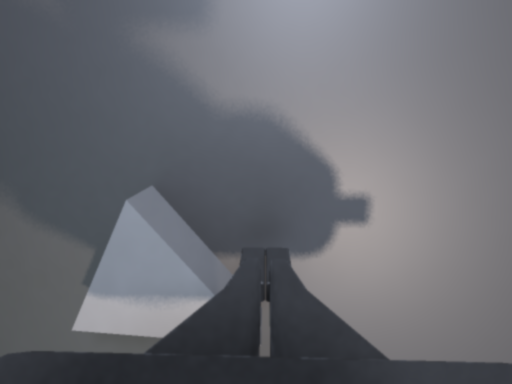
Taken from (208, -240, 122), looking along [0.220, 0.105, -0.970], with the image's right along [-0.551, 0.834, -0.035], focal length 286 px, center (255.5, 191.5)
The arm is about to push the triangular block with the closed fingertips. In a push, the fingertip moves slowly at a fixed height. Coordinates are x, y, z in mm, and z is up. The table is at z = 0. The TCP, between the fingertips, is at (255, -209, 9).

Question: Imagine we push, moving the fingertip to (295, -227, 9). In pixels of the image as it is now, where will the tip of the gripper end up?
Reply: (184, 301)

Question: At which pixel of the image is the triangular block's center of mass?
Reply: (164, 279)

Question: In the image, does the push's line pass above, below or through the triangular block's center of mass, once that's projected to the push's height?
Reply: Below it

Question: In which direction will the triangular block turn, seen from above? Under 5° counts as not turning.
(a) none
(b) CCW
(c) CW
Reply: c

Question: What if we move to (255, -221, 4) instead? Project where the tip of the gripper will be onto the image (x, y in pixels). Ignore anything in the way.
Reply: (241, 236)
